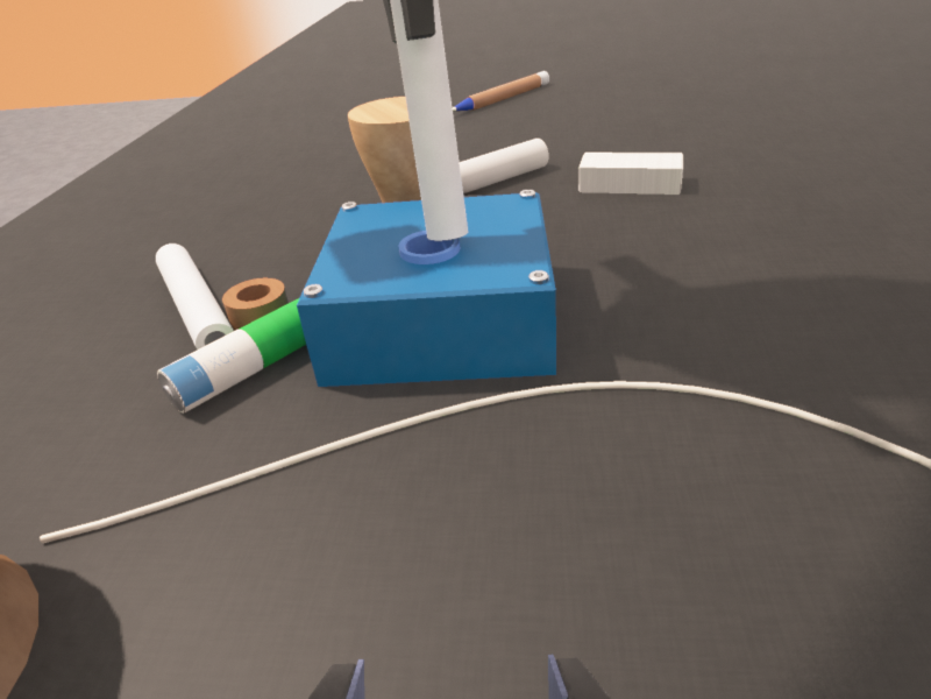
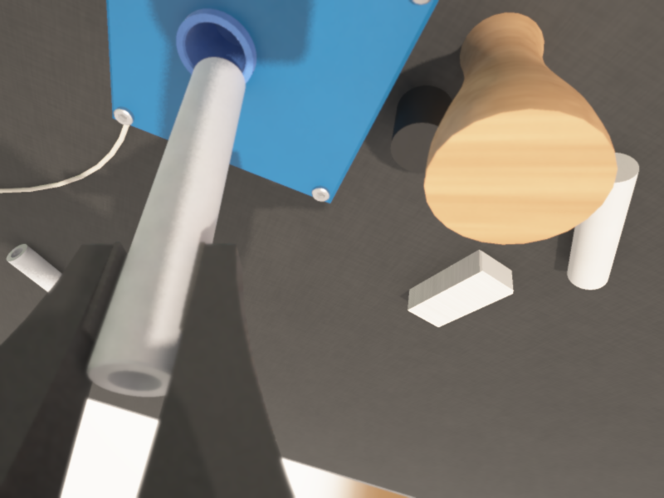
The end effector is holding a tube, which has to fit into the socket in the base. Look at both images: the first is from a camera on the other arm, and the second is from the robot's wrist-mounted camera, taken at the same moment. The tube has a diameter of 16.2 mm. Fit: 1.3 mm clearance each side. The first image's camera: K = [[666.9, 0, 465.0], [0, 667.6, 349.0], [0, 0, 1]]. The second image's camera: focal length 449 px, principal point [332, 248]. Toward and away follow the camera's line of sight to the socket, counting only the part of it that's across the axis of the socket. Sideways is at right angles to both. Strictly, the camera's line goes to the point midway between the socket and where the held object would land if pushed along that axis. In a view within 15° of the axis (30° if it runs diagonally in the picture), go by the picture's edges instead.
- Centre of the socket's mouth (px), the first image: [429, 242]
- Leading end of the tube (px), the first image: [447, 234]
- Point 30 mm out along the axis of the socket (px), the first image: [419, 167]
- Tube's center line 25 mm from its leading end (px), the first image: [438, 169]
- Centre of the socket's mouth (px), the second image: [214, 54]
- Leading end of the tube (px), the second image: [219, 81]
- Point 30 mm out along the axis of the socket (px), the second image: [175, 112]
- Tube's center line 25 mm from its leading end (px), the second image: [205, 131]
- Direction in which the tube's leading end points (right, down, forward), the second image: [0.00, -0.78, 0.62]
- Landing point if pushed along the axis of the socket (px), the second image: [220, 79]
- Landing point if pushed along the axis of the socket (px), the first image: [448, 238]
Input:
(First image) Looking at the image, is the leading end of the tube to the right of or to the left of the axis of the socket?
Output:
Right
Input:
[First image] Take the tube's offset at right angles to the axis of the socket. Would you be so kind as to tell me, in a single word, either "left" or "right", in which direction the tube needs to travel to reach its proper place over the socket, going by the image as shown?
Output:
left
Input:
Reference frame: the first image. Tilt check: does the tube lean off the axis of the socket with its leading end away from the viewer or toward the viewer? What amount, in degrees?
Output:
Toward, 10°
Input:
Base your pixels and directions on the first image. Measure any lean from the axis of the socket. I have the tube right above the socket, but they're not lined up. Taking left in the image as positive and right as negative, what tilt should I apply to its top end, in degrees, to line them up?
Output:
-2°
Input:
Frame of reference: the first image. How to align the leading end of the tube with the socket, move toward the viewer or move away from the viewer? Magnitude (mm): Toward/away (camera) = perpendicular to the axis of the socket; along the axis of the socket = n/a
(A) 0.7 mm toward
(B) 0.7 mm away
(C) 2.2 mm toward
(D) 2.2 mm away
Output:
C
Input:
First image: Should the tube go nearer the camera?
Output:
Yes
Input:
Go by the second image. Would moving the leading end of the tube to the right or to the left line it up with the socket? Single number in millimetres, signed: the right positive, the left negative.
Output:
-5.2
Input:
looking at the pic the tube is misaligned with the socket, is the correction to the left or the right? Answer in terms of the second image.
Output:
to the left
